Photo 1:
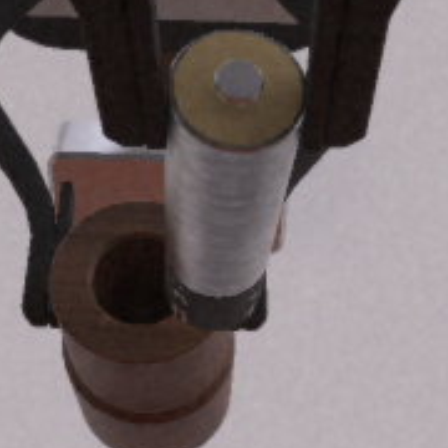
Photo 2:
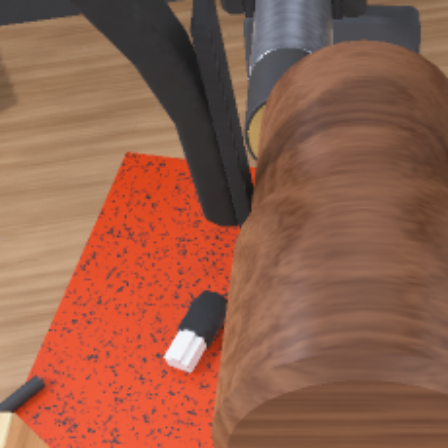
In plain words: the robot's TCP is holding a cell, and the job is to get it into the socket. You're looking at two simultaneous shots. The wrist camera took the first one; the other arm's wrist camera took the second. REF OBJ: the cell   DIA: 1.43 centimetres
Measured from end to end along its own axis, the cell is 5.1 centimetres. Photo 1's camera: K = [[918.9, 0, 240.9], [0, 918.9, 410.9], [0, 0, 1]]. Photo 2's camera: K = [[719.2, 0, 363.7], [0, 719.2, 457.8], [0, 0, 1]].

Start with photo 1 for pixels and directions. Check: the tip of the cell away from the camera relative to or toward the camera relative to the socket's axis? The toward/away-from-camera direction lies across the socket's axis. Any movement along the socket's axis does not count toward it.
toward
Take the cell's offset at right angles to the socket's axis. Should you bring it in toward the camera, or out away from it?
Out away from it
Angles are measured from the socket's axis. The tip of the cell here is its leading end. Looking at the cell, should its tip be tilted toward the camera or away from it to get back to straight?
toward
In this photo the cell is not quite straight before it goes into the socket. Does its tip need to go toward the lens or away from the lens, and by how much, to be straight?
Toward the lens, 3°
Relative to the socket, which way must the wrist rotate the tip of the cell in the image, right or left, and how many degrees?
Right, 2 degrees
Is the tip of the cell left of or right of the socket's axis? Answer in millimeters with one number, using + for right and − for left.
11.2
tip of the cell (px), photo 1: (212, 288)
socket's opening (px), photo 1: (140, 278)
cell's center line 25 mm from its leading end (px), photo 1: (222, 208)
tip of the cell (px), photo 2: (290, 139)
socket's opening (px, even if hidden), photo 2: (364, 141)
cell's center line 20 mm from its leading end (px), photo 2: (292, 69)
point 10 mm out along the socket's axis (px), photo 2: (364, 98)
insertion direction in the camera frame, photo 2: [0.00, 0.87, -0.50]
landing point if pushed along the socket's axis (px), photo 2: (287, 175)
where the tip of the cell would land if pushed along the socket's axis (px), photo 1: (212, 312)
